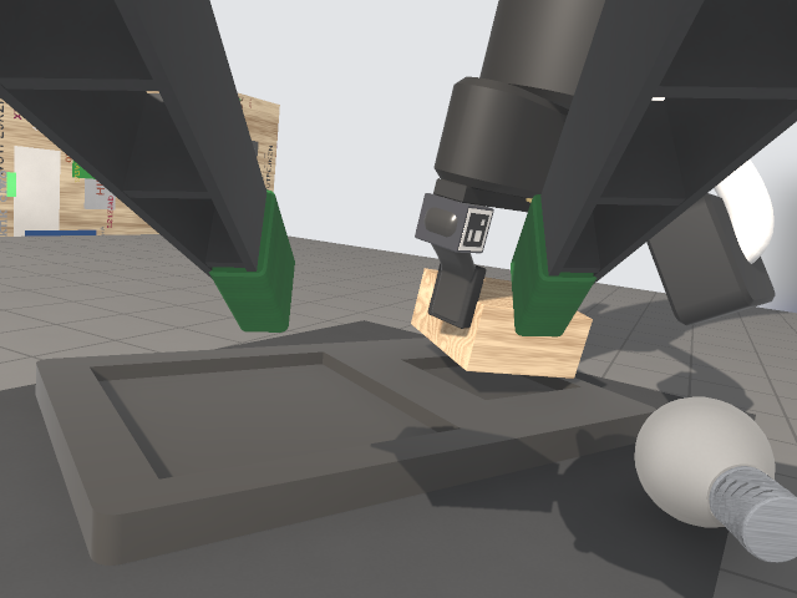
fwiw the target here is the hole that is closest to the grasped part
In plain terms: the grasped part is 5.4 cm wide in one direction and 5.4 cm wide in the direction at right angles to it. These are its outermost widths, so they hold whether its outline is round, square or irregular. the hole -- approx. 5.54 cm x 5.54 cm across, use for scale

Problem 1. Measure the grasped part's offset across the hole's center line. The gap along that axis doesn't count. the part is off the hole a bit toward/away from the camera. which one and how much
away, 7.8 mm
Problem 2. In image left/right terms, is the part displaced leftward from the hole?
Yes
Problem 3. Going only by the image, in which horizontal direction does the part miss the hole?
Leftward
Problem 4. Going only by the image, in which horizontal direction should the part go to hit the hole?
Rightward
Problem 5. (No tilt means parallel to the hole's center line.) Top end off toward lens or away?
toward
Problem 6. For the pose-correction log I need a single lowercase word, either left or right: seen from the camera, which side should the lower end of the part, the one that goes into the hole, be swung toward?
right
